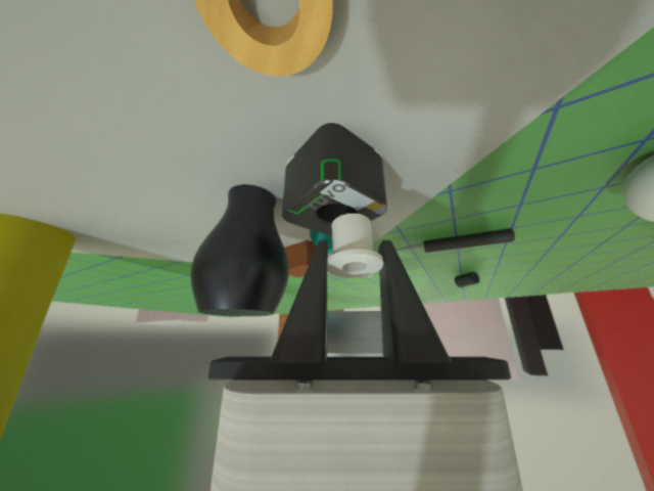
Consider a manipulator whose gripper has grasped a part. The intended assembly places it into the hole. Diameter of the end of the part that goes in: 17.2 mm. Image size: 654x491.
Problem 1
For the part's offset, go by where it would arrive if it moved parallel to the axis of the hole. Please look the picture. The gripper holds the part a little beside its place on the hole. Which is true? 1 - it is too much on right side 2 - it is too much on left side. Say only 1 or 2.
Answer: 1
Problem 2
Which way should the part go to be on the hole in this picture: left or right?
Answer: left
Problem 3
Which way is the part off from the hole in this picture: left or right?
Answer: right
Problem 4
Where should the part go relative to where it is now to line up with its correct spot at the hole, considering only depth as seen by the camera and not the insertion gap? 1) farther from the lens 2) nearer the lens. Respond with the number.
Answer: 1
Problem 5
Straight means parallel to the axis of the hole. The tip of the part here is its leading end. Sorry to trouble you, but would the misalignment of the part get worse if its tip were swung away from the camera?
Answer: Yes
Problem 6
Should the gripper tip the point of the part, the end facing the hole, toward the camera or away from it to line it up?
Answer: Toward the camera
